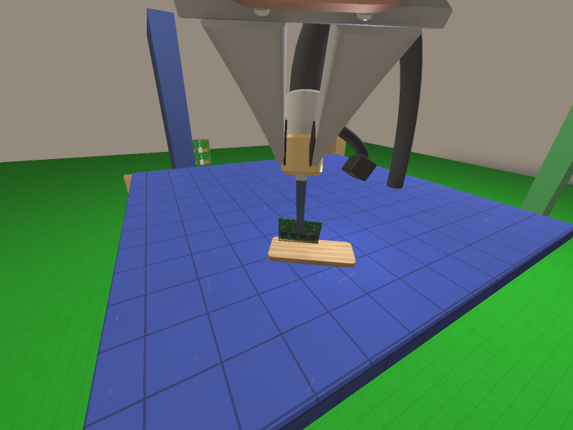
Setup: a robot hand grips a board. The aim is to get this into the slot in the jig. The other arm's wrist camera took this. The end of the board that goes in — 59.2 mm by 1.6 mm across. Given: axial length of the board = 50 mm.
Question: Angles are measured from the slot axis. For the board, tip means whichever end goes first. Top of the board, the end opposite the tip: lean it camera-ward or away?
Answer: Away

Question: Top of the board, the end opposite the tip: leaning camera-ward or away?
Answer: Camera-ward

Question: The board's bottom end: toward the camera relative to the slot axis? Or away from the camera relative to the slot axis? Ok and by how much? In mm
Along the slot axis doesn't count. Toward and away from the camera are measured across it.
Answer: Can't tell exactly from this view: probably between 8.0 mm toward and 4.0 mm away. A closer look or another angle would help.
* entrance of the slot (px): (298, 241)
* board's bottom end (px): (298, 240)
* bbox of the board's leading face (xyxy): [279, 238, 317, 243]
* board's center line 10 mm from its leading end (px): (298, 236)
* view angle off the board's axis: 33°
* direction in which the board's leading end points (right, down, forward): [-0.02, 0.64, 0.77]
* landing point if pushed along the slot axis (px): (298, 241)
